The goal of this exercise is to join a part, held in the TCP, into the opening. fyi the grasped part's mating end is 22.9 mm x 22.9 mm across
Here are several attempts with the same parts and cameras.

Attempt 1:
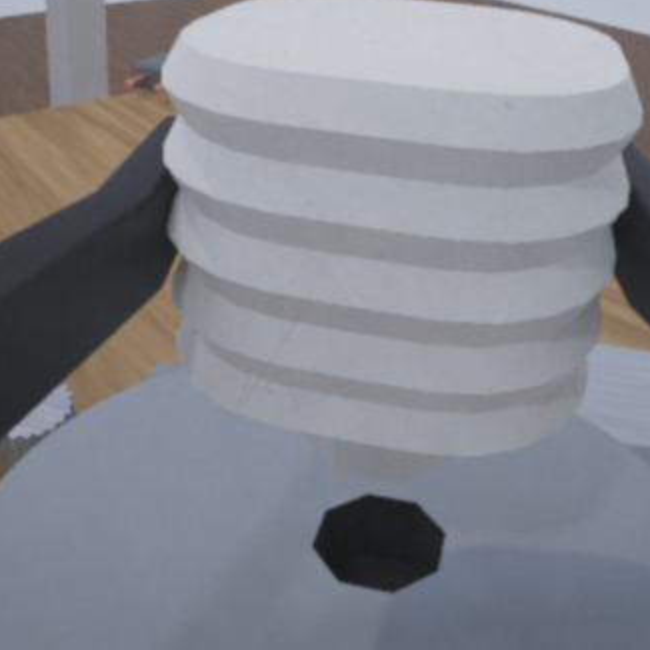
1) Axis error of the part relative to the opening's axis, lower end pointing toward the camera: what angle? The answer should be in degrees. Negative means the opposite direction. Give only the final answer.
0
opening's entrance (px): (379, 540)

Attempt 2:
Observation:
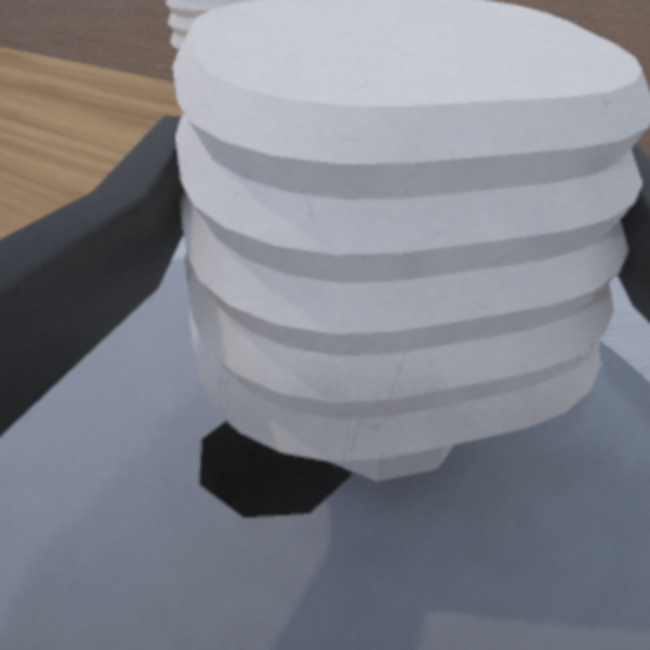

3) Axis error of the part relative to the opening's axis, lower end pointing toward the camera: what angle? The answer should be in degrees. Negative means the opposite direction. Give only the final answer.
3
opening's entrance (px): (274, 457)
